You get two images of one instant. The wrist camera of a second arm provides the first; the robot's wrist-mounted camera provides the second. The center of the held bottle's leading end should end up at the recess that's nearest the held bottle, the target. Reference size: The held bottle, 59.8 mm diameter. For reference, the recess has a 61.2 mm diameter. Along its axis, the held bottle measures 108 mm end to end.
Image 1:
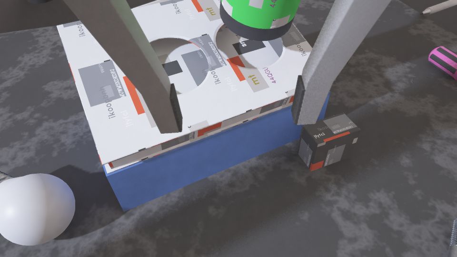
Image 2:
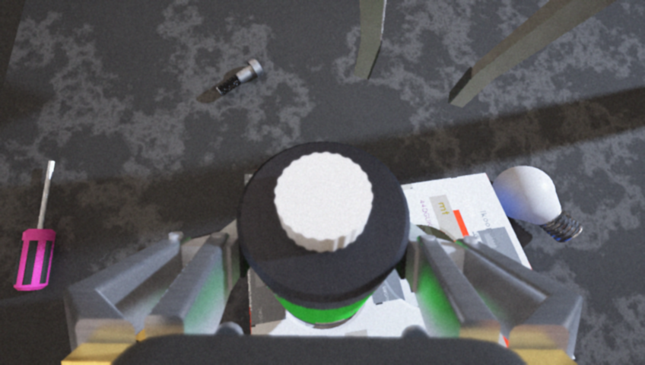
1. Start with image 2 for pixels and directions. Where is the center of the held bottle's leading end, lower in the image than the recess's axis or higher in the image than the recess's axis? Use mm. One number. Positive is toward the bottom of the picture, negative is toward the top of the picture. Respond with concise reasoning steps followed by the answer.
Leading end at (322, 272), recess at (322, 281)
Gap along the axis ≈ 28.1 mm
Pushed straight in, it lands at (322, 282)
Its miss has a component of 1.0 px toward the bottom of the picture
Scale that way ≈ 1.48 px/mm
Offset = 1.0 / 1.48 = 0.7 mm
So: 0.7
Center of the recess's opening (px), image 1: (249, 41)
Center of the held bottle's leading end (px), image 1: (255, 15)
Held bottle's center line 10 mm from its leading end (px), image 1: (258, 5)
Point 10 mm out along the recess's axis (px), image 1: (251, 32)
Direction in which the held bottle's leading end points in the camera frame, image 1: [-0.11, 0.48, 0.87]
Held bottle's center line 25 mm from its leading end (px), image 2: (322, 262)
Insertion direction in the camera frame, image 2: [0.00, 0.48, 0.88]
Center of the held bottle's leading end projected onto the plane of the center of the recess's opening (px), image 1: (249, 40)

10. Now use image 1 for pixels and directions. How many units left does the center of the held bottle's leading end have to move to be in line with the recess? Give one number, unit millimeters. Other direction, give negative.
-0.2

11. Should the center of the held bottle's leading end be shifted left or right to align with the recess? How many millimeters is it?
0.2 mm right
